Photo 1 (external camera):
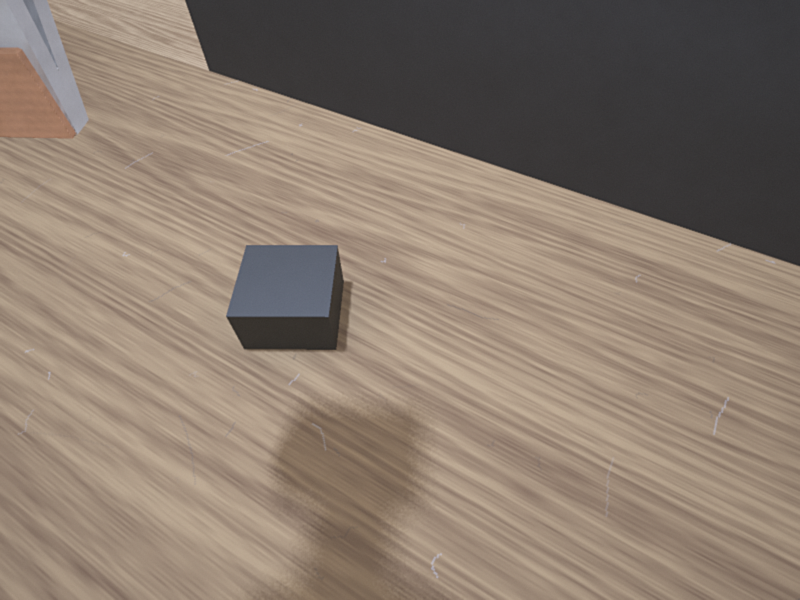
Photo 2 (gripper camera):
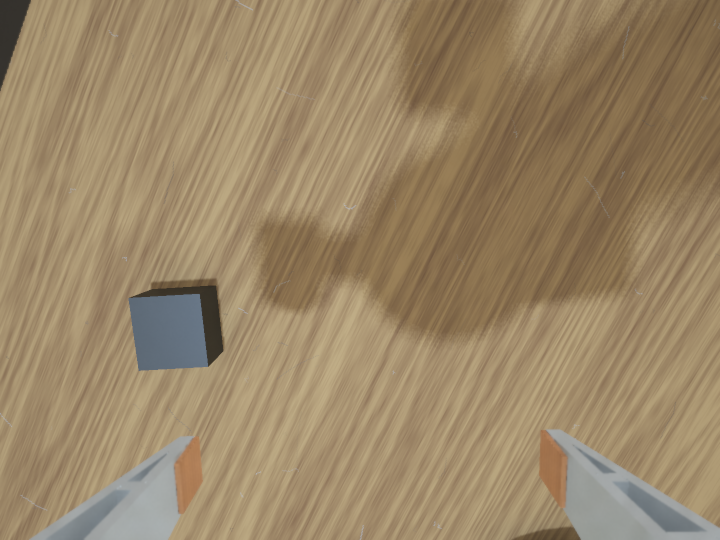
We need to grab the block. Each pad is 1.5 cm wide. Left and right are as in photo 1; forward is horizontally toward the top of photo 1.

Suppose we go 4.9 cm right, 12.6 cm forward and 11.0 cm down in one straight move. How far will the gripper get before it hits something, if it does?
All the way
